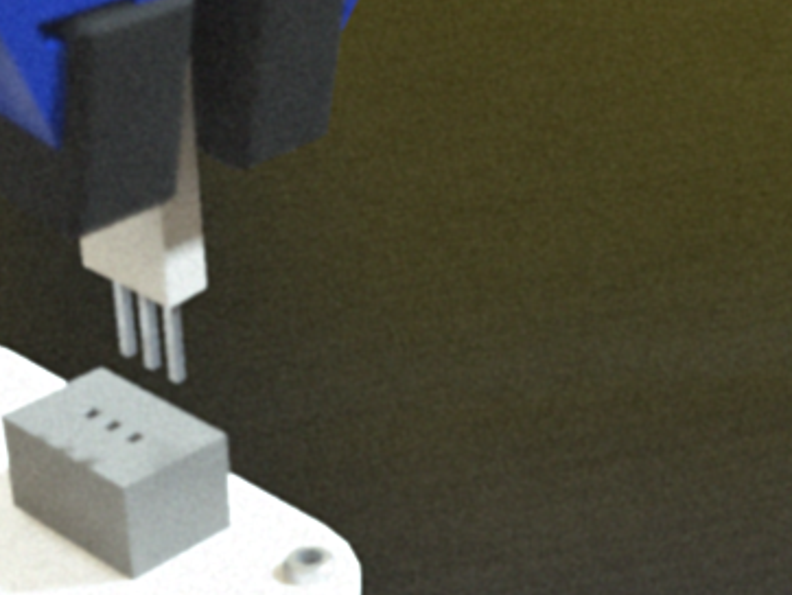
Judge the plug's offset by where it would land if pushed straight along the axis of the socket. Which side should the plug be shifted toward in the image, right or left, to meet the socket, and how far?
Left, 3 mm

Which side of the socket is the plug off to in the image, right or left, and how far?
Right, 3 mm

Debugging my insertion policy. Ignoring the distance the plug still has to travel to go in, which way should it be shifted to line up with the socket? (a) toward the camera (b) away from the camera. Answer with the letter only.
b

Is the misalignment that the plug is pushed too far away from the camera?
No

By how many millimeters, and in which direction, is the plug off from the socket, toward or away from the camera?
3 mm toward the camera

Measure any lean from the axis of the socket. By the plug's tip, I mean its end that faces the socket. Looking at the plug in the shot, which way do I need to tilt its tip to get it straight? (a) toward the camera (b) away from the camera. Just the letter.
a

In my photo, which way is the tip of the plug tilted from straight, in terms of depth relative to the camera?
Away from the camera
